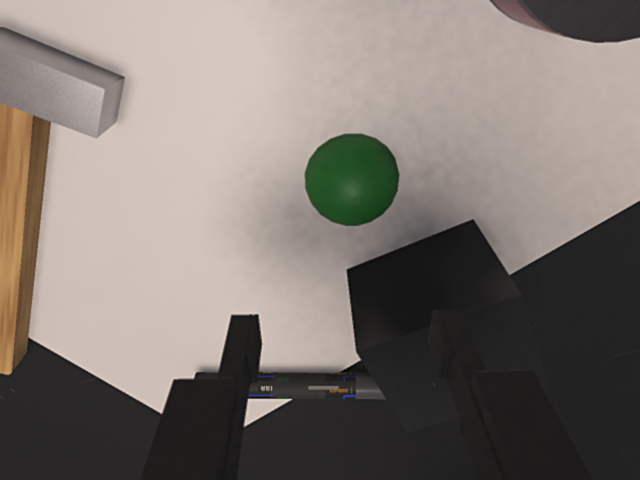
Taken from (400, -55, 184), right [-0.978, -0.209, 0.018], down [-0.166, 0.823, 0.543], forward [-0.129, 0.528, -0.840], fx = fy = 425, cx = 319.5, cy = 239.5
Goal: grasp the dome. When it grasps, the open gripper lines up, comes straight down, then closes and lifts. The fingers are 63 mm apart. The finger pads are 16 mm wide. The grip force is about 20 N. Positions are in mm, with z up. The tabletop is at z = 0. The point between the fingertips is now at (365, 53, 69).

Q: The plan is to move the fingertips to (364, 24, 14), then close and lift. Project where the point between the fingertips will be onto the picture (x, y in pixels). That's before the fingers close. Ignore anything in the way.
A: (353, 191)

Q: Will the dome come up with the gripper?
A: No

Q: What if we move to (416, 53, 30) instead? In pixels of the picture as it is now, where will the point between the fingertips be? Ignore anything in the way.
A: (224, 246)

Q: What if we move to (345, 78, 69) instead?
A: (376, 377)

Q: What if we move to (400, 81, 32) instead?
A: (252, 303)

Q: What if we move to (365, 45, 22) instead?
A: (342, 239)

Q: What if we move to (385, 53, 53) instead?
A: (292, 290)

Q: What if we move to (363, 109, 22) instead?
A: (316, 339)

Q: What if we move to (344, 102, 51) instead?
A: (360, 380)
